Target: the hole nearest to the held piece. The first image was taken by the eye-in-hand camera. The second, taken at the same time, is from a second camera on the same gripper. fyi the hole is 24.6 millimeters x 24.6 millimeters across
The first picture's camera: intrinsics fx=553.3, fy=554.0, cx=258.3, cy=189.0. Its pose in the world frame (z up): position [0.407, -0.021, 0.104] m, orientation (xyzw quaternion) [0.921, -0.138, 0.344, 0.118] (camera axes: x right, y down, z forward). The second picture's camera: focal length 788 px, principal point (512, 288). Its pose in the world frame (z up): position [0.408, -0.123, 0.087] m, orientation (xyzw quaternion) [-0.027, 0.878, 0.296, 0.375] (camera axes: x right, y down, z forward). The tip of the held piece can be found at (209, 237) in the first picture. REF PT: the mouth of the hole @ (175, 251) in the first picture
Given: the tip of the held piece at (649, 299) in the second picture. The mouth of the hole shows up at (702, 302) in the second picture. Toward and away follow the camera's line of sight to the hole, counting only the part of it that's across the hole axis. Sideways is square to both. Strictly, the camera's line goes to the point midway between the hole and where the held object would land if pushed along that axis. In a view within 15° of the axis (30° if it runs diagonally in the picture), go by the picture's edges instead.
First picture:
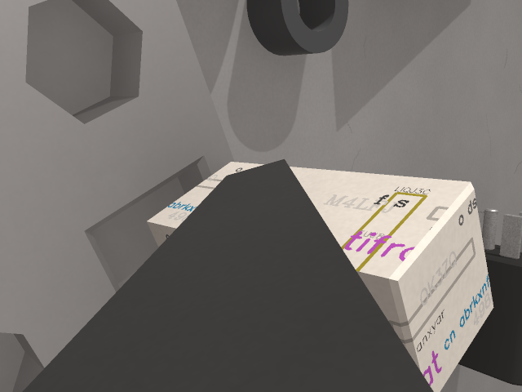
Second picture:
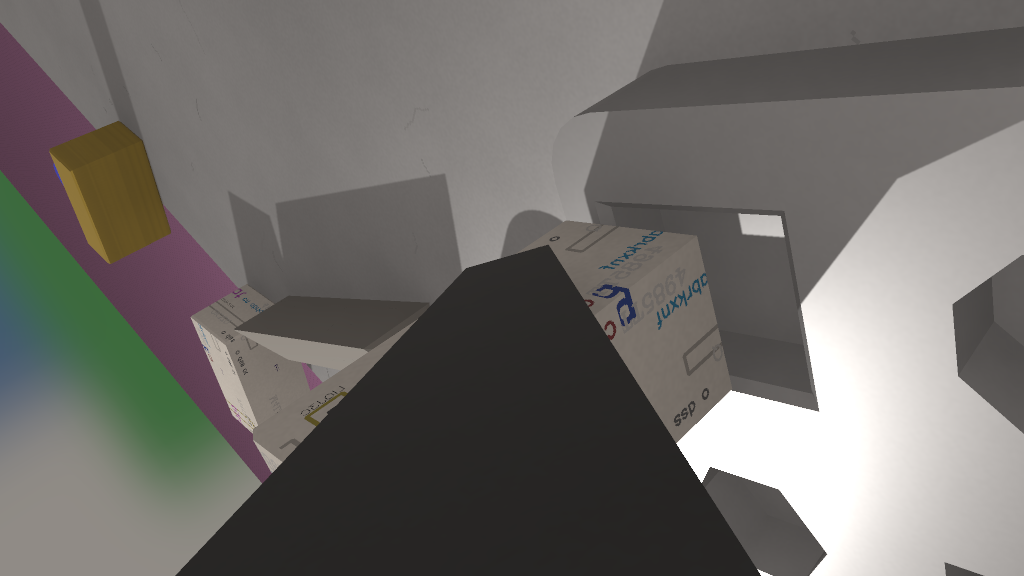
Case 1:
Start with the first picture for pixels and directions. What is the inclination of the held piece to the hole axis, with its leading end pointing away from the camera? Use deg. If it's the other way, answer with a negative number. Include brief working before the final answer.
If it were straight, the held piece would be seen about 39° from end-on
It's seen about 41° from end-on
Its rear end leans 41 - 39 = 2° further from the camera, so its leading end points nearer to the camera
=> -2

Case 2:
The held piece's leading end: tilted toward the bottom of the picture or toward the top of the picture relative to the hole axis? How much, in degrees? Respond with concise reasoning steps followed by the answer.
Leading end at (209, 237)
50 mm back along its center line: (451, 295)
If it were straight, that would be at (440, 310)
The difference has a component of 17.4 px toward the top of the picture
At about 7.69 px/mm, that's 17.4 / 7.69 = 2.3 mm
Its rear end leans asin(2.3 / 50) = 3° that way, so its leading end points toward the bottom of the picture
=> 3° down

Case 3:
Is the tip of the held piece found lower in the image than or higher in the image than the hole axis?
higher

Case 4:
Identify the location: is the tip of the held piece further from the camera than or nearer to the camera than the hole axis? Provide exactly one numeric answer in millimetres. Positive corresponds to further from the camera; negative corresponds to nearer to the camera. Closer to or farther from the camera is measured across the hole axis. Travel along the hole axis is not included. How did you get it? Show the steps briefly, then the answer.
The first picture: leading end at (209, 237), hole at (175, 251)
The second picture: leading end at (649, 299), hole at (702, 302)
Let g be the gap along the axis, d the offset away from the first picture's camera, and s the offset downward in the first picture
s ≈ -4.6 mm
In the first picture it looks 5.0 mm out along the axis: 0.59 g + 0.81 d + 0.03 s = 5.0
In the second picture it looks 4.6 mm out along the axis: 0.74 g - 0.01 d - 0.68 s = 4.6
Solving: g = 2.1 mm, d = 4.8 mm
=> 4.8

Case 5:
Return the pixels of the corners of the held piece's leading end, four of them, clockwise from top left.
(148, 222), (227, 166), (258, 250), (190, 311)

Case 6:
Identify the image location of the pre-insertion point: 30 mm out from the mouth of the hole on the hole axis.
(285, 292)

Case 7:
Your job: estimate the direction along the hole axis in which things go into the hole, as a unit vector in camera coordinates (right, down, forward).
[-0.67, -0.12, 0.74]

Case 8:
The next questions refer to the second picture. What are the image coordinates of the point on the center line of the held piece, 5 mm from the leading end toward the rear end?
(625, 318)

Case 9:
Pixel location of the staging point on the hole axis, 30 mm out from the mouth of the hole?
(549, 444)

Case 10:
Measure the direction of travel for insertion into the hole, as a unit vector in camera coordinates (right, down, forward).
[0.67, -0.50, 0.54]

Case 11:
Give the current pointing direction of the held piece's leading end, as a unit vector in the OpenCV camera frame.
[0.71, -0.49, 0.50]

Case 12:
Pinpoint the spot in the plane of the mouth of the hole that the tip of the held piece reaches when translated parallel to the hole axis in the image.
(658, 291)

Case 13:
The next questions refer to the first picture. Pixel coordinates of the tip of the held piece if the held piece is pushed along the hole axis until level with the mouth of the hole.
(202, 235)

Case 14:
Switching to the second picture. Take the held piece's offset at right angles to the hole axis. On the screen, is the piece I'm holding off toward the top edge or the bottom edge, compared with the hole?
top

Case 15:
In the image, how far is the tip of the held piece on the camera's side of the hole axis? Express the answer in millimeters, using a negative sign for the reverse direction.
-4.7
